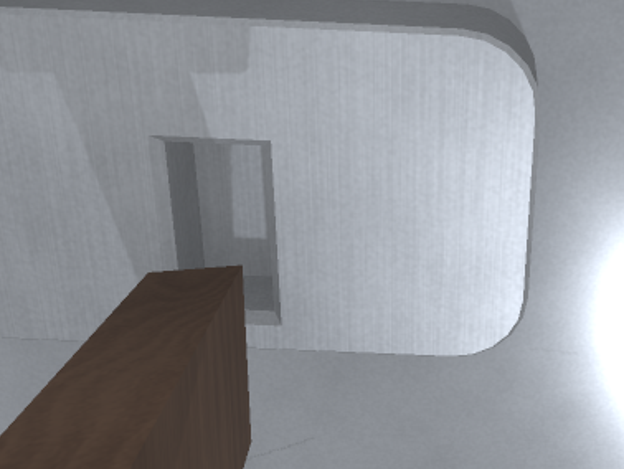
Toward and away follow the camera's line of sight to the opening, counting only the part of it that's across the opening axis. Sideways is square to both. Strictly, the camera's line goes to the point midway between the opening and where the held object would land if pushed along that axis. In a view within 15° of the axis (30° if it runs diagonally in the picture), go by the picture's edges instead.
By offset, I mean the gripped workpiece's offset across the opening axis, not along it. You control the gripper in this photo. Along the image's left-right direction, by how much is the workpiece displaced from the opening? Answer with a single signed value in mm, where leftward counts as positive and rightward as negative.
-8 mm
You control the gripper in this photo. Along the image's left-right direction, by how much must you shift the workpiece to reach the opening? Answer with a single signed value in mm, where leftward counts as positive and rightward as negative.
+8 mm
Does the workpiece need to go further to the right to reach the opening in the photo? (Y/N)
N
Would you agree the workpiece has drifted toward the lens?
No
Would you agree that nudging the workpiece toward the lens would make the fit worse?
No
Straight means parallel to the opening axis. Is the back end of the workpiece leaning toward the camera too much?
Yes
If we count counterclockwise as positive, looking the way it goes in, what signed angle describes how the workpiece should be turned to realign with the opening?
-3°
